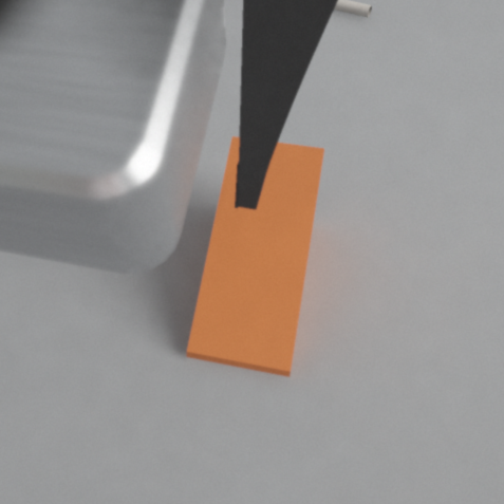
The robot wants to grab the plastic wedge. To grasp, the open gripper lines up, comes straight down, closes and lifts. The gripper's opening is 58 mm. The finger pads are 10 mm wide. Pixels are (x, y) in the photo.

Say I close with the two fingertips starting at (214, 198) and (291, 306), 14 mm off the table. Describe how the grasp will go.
A finger hits the plastic wedge on the way in.
